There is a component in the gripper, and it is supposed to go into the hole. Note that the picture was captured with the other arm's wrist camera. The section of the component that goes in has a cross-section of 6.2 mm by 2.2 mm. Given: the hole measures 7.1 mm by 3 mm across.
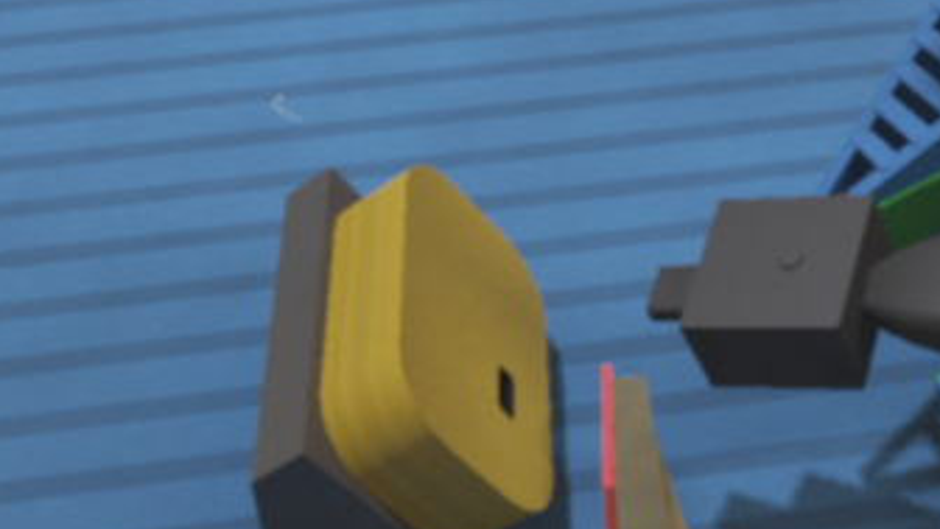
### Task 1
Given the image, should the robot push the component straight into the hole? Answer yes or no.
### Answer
No. Tilt the component's back end 26° toward the top of the picture and 10° away from the viewer, pivoting on its tip. Roll it 3° clockwise, as seen from its back end. Shift the component 1.4 mm toward the bottom of the picture and 1.0 mm away from the viewer. Then guide it straight in.
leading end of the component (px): (656, 293)
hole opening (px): (506, 392)
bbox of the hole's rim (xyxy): [497, 365, 515, 419]
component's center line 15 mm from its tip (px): (791, 292)
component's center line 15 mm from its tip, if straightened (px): (779, 223)
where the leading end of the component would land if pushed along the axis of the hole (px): (496, 383)
